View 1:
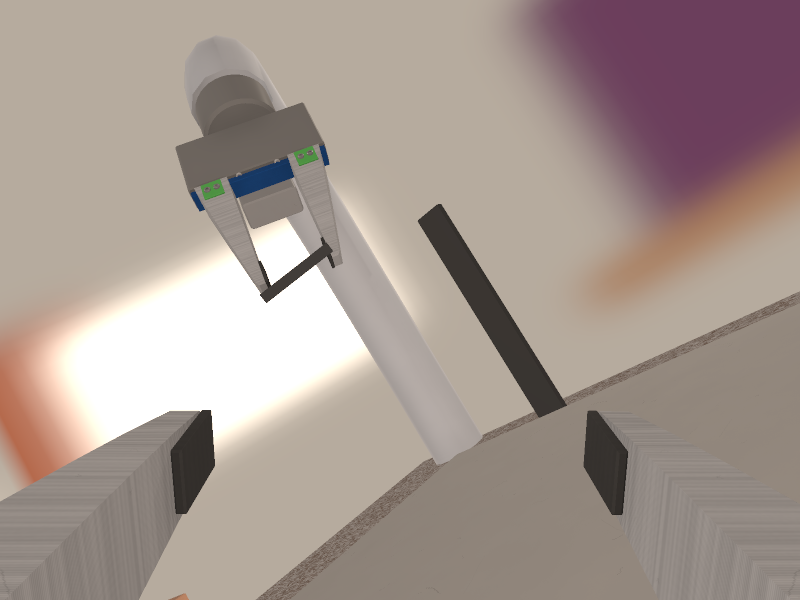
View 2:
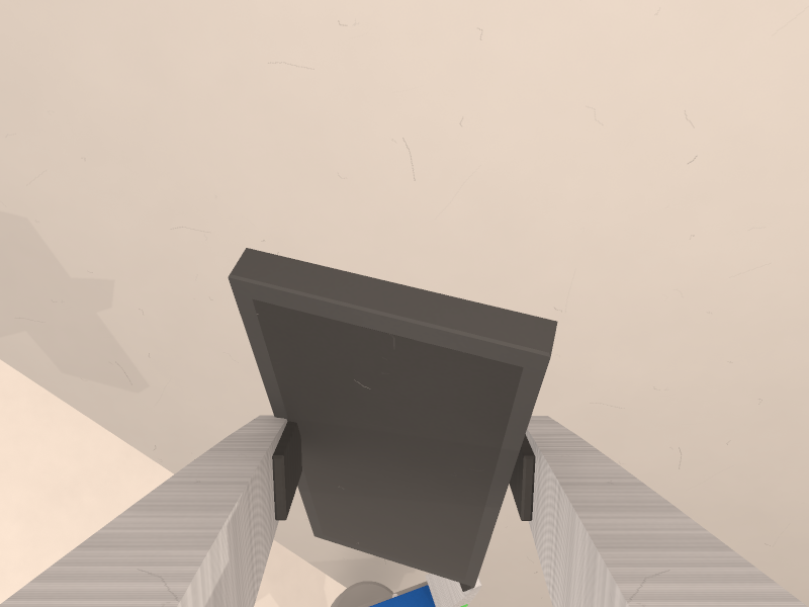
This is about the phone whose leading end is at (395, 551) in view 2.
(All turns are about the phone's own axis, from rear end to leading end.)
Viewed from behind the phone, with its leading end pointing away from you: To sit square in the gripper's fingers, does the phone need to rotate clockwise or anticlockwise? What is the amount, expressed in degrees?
17 degrees anticlockwise
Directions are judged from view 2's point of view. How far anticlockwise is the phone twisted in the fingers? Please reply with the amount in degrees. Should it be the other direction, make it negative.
-17
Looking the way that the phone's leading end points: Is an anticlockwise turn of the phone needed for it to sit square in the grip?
yes
